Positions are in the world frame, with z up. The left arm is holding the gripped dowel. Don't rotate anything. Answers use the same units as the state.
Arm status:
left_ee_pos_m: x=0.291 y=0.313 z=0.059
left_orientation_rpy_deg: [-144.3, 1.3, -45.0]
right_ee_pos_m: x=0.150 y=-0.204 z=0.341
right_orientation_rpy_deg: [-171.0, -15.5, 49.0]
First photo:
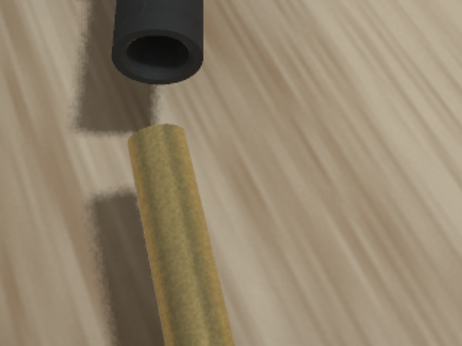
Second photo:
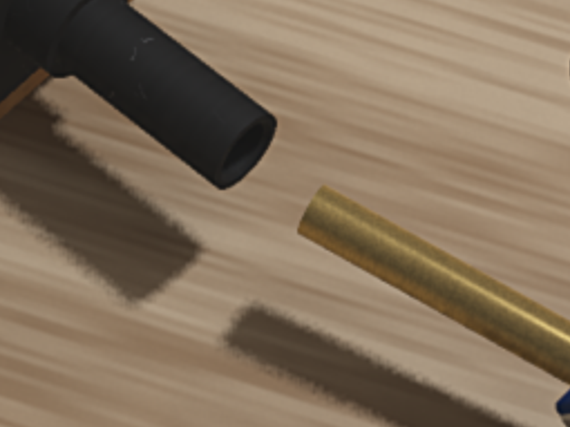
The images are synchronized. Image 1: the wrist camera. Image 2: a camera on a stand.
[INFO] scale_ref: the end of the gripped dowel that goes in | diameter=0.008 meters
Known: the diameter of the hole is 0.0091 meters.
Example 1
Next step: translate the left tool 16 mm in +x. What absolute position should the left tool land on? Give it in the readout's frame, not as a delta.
x=0.307 y=0.313 z=0.059
